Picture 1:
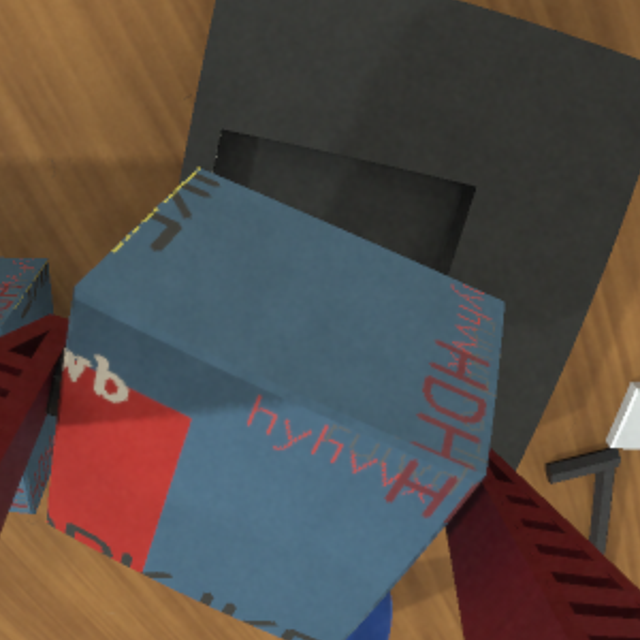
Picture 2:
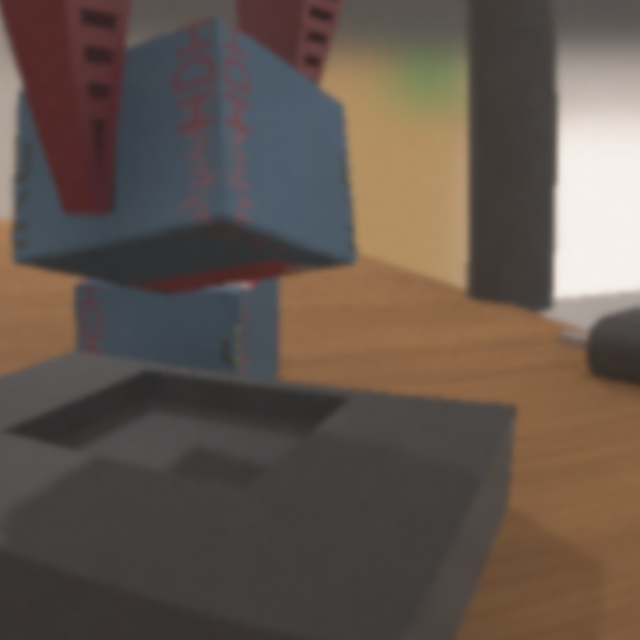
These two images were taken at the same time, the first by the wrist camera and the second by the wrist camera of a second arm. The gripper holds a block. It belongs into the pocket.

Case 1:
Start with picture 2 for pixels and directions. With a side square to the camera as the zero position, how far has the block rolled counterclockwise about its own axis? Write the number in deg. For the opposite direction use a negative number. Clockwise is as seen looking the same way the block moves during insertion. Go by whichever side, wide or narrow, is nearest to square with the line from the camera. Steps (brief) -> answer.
Across its leading end, its midline runs from (99, 281) to (298, 245)
Square to the camera, that would run from (69, 269) to (312, 261)
So it's rolled about 36° clockwise
Final answer: -36
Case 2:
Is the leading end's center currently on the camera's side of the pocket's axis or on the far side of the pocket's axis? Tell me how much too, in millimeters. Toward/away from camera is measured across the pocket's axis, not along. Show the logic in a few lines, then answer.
Picture 2: leading end at (190, 265), pocket at (185, 416)
Picture 1: leading end at (301, 350), pocket at (321, 277)
Let g be the gap along the axis, d the offset away from picture 2's camera, and s the offset to the right in picture 2
s ≈ 1.6 mm
In picture 2 it looks 30.7 mm out along the axis: 0.95 g + 0.33 d = 30.7
In picture 1 it looks -5.5 mm across the axis (right is positive): -0.99 d - 0.12 s = -5.5
Solving: g = 30.5 mm, d = 5.4 mm
Final answer: 5.4 mm to the far side
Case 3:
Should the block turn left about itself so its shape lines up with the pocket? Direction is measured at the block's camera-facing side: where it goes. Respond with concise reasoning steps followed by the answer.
Across its leading end, its midline runs from (99, 281) to (298, 245)
Matched to the pocket, that would run from (92, 280) to (303, 248)
So it's rolled about 6° left
Final answer: No
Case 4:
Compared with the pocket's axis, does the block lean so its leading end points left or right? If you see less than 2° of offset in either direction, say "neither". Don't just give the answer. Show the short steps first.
Leading end at (190, 265)
30 mm back along its center line: (186, 128)
If it were straight, that would be at (190, 118)
The difference has a component of 3.4 px left
At about 4.81 px/mm, that's 3.4 / 4.81 = 0.7 mm
Its back end leans asin(0.7 / 30) = 1° that way, so its leading end points right
Final answer: neither
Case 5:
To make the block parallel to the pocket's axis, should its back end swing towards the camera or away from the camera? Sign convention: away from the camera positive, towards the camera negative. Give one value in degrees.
-20
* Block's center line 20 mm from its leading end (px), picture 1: (263, 426)
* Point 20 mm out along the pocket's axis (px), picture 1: (328, 321)
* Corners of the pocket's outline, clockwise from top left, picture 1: (221, 129), (476, 186), (403, 401), (175, 360)
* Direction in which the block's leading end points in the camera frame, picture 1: [0.32, -0.48, 0.82]
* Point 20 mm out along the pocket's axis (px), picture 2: (183, 321)
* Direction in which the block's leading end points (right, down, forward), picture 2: [0.06, 0.96, -0.28]
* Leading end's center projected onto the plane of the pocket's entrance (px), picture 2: (193, 408)
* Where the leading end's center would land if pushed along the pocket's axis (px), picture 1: (294, 278)
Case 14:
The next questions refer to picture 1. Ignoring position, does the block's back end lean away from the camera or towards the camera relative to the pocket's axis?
Away
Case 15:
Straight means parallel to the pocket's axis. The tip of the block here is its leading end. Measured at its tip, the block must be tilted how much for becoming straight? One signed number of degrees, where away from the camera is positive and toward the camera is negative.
+5°
